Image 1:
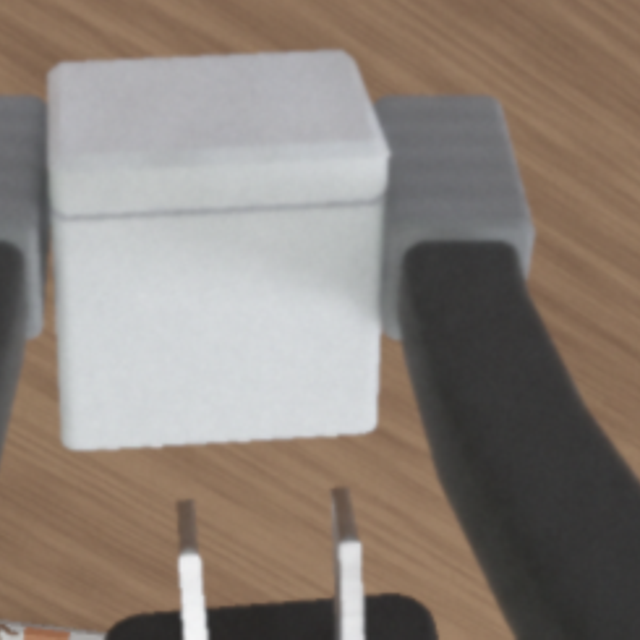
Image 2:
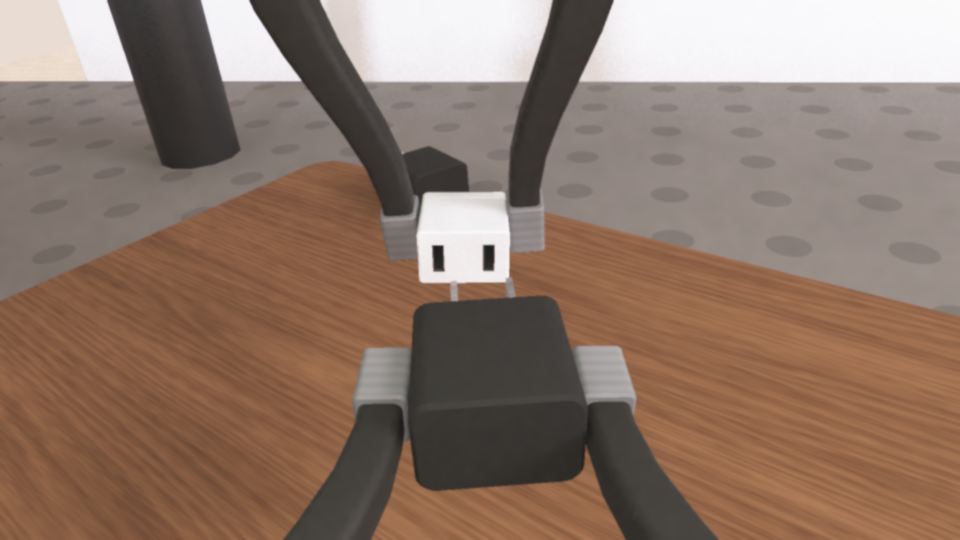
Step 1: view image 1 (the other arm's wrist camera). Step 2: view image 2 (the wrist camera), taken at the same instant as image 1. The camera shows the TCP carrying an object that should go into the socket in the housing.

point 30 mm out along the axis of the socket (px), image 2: (461, 329)
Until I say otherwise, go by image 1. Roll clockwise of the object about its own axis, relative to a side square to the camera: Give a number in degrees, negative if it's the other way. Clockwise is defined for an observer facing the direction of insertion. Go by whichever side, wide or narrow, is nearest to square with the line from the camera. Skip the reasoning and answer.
3.1
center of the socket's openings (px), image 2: (463, 258)
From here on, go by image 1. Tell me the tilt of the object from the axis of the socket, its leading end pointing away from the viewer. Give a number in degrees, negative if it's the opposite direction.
-0.3
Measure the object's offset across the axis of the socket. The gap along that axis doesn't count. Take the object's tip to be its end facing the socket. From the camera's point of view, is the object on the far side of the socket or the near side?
The far side
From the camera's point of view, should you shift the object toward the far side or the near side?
The near side
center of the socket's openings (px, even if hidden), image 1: (211, 378)
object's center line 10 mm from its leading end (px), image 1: (271, 612)
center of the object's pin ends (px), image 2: (481, 289)
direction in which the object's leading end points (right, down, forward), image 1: [-0.06, -0.92, -0.39]
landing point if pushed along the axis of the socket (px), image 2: (480, 259)
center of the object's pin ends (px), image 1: (266, 517)
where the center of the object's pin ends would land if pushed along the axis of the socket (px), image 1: (267, 373)
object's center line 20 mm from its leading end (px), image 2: (487, 342)
